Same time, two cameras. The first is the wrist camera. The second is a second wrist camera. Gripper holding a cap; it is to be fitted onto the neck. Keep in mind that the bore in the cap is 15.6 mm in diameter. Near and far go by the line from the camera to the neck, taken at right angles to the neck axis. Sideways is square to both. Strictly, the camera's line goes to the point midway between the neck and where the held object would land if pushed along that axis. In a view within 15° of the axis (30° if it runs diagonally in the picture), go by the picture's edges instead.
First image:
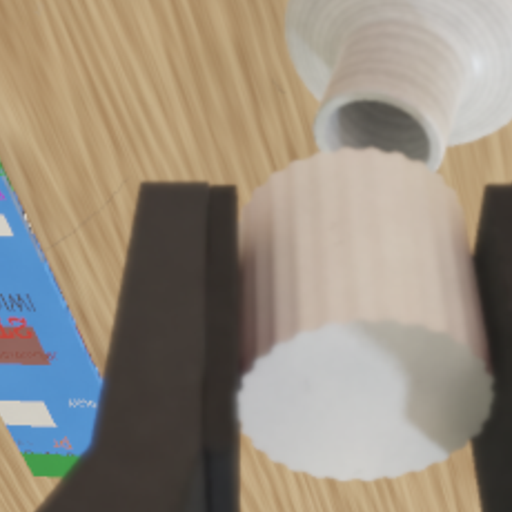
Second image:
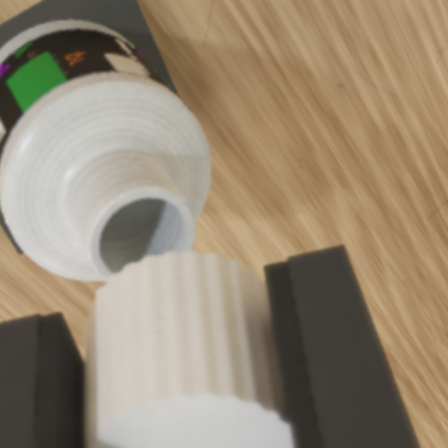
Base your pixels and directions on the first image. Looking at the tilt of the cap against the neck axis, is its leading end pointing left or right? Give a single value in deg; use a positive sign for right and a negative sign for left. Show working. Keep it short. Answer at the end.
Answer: Leading end at (350, 236)
20 mm back along its center line: (365, 405)
If it were straight, that would be at (290, 409)
The difference has a component of 68.1 px right
At about 12.1 px/mm, that's 68.1 / 12.1 = 5.6 mm
Its tail end leans asin(5.6 / 20) = 16° that way, so its leading end points left
=> -16

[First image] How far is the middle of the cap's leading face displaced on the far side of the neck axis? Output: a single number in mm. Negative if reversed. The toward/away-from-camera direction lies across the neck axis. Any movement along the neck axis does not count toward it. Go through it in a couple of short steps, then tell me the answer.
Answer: The first image: leading end at (350, 236), neck at (377, 141)
The second image: leading end at (181, 325), neck at (143, 240)
Let g be the gap along the axis, d the offset away from the first image's camera, and s the offset to the right in the first image
s ≈ 0.6 mm
In the first image it looks 9.0 mm out along the axis: 0.71 g + 0.7 d = 9.0
In the second image it looks 10.1 mm out along the axis: 0.56 g - 0.77 d - 0.3 s = 10.1
Solving: g = 15.0 mm, d = -2.4 mm
=> -2.4

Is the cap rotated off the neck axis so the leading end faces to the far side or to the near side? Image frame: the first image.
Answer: far side
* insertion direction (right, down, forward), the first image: [0.28, -0.76, 0.59]
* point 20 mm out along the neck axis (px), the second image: (200, 329)
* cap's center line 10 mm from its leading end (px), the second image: (187, 391)
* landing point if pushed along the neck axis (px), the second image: (141, 259)
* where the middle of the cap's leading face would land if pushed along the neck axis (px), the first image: (388, 126)

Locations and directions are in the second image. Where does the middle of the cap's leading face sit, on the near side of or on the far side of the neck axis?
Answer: far side

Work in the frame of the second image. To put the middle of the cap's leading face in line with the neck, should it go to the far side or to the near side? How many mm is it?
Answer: 2.1 mm to the near side
